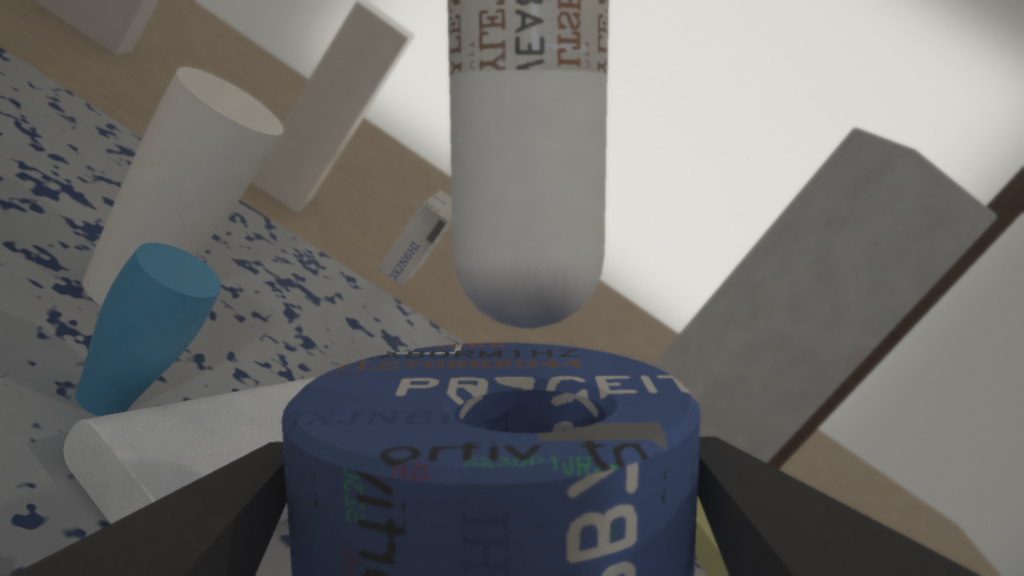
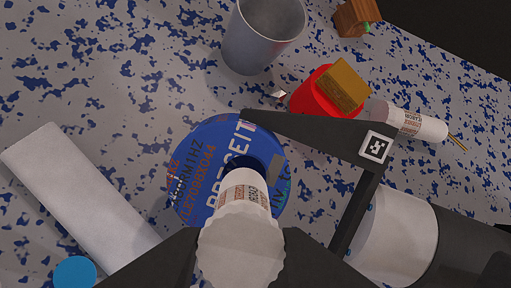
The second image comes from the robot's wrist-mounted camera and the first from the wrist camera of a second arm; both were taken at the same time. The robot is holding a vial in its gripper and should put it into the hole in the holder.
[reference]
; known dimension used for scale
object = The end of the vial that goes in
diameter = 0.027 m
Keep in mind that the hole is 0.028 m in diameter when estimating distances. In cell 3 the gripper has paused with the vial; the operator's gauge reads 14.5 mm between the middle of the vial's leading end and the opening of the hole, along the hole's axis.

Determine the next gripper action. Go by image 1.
It's lined up and straight, so slide it straight in.
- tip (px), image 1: (528, 325)
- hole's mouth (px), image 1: (529, 402)
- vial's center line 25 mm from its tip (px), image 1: (528, 185)
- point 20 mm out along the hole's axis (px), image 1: (529, 295)
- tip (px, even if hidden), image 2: (243, 184)
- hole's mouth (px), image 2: (244, 177)
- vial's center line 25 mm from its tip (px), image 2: (243, 198)
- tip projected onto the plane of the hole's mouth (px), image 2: (244, 177)
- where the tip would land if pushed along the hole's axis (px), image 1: (529, 402)
